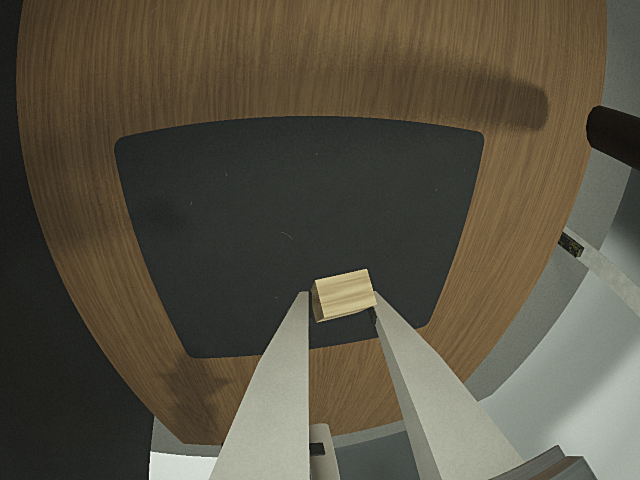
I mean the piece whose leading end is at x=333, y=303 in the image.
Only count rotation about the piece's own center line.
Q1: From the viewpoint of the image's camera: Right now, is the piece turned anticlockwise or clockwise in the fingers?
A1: anticlockwise
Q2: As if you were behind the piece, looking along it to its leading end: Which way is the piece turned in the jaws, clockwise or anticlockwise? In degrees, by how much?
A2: anticlockwise, 13°
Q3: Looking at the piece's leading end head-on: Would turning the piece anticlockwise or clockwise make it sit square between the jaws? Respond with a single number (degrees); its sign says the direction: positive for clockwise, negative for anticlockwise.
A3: -13
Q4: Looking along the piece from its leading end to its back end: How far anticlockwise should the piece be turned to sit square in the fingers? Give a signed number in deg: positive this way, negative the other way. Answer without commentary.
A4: 13
